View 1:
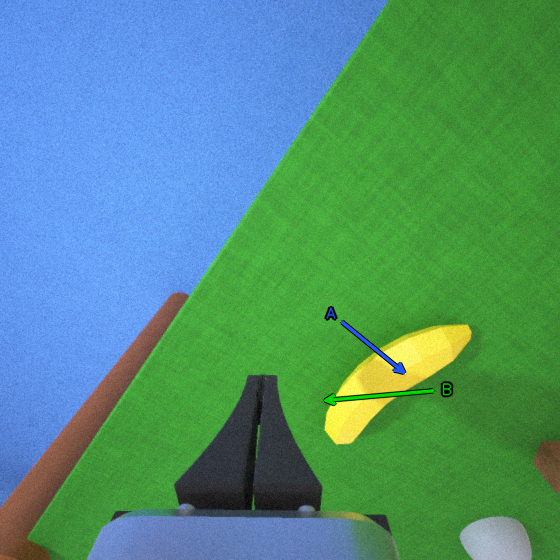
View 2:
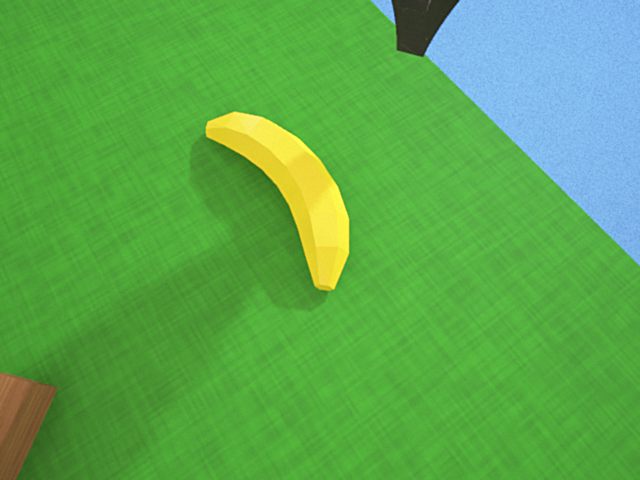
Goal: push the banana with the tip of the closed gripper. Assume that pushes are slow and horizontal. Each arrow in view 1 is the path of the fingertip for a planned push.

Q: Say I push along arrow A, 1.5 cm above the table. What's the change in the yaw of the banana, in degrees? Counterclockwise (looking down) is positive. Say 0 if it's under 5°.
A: -27
